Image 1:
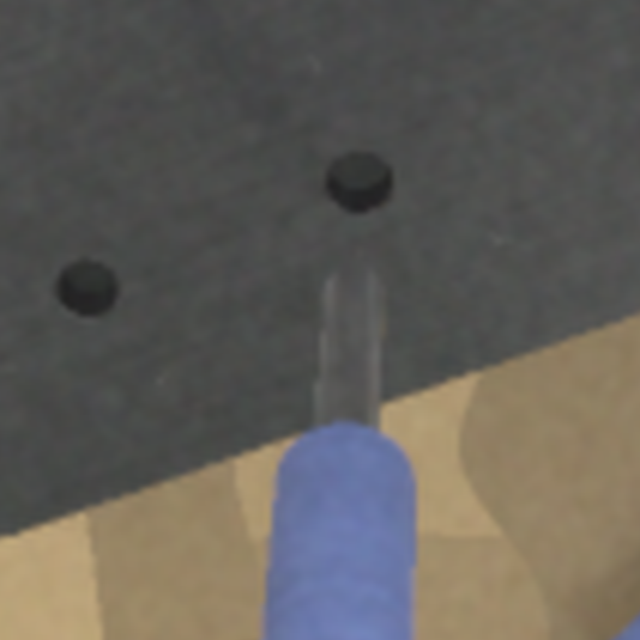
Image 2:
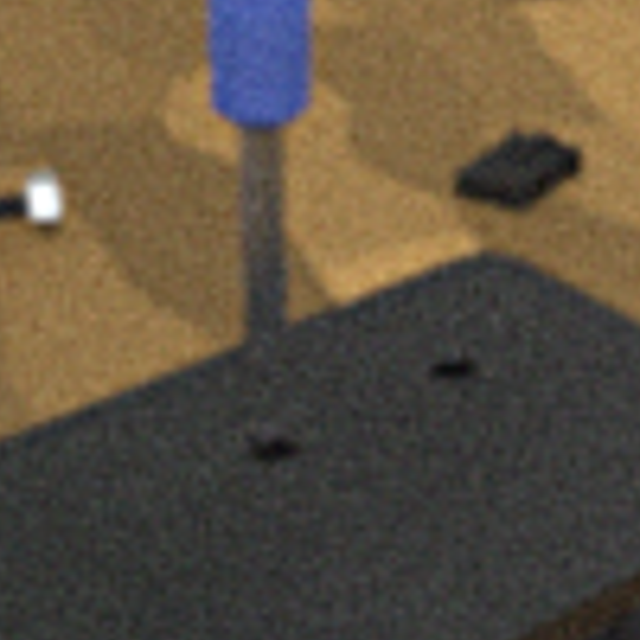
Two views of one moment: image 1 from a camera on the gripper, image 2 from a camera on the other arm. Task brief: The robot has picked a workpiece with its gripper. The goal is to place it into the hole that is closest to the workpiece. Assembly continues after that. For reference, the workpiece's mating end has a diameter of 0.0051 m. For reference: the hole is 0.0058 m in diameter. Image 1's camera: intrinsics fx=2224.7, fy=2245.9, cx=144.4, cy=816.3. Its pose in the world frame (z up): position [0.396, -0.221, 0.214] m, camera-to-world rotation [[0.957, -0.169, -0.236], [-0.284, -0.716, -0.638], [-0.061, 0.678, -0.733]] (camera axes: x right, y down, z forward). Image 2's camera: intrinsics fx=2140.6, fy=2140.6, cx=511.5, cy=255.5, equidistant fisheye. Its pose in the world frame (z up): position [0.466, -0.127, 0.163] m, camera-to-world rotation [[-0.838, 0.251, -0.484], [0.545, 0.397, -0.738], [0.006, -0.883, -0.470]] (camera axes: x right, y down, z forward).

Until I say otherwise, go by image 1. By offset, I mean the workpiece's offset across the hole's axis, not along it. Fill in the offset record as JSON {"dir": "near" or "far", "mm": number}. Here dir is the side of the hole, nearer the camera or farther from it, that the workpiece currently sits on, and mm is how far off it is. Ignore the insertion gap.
{"dir": "far", "mm": 3}
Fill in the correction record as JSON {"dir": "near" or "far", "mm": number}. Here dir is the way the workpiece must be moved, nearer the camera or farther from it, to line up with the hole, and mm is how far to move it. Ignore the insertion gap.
{"dir": "near", "mm": 3}
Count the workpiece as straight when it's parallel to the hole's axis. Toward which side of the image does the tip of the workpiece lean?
Right
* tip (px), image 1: [355, 249]
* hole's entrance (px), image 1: [359, 185]
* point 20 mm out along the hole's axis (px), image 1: [361, 300]
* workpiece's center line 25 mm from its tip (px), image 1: [348, 404]
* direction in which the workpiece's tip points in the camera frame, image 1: [0.09, -0.68, 0.73]
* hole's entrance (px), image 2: [272, 447]
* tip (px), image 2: [266, 391]
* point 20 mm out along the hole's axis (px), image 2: [263, 295]
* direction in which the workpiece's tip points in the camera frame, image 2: [-0.04, 0.89, 0.46]
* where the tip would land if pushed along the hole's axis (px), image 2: [269, 432]
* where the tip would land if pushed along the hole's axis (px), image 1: [354, 219]
